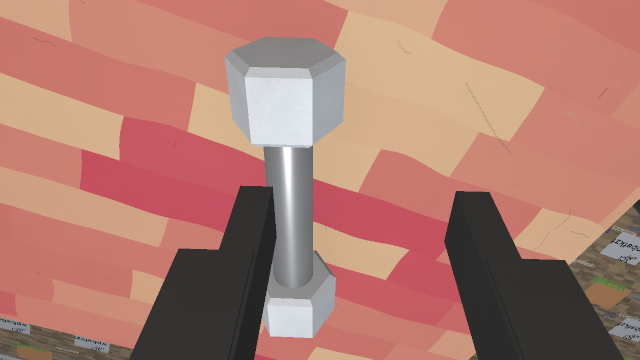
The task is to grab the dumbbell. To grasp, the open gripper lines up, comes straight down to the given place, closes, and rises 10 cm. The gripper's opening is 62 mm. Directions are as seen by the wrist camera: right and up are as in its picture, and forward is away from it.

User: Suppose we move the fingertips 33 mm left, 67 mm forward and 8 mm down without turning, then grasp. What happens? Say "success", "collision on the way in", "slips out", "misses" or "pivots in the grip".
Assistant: slips out

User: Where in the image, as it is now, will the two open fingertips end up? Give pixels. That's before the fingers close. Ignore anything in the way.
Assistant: [225, 217] and [344, 220]

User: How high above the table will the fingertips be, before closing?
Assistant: 32 mm
